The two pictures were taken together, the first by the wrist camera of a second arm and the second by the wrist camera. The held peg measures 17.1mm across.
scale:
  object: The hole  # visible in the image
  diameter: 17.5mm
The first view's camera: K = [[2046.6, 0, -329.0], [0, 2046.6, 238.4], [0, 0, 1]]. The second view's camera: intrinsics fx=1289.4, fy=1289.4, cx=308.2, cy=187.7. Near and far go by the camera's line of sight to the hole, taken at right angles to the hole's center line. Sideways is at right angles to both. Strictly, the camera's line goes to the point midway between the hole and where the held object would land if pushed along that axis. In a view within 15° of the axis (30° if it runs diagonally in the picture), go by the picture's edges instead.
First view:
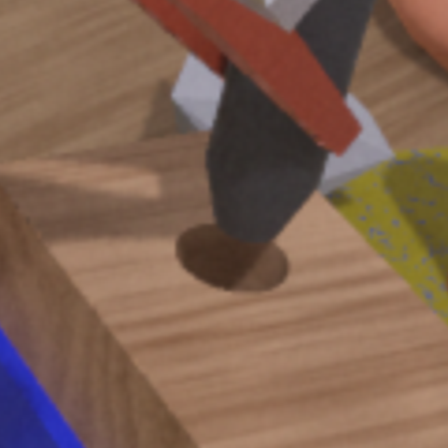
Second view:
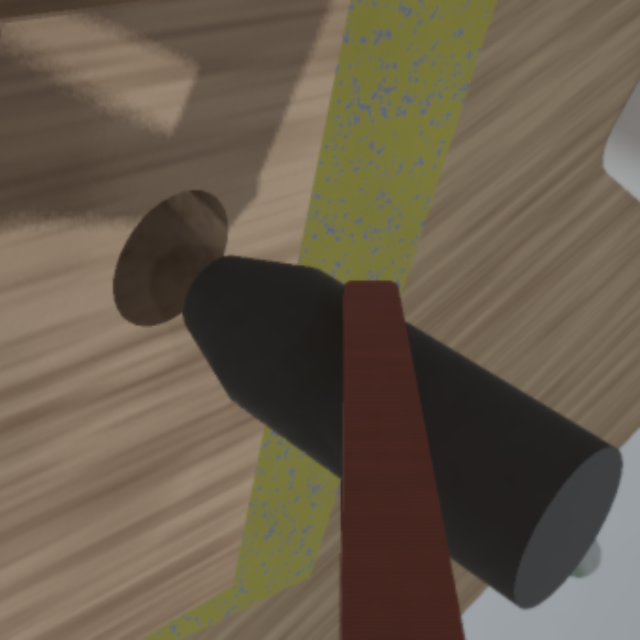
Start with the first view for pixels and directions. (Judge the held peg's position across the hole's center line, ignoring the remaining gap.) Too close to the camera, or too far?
Too close.
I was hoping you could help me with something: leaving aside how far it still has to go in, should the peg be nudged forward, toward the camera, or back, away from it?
back
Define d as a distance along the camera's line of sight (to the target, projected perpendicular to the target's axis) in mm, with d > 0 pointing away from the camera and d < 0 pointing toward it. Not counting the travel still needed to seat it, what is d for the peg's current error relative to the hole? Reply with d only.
-0.6
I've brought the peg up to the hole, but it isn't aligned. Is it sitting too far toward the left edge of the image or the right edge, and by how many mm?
The right edge, 0.9 mm
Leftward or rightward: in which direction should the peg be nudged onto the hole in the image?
Leftward
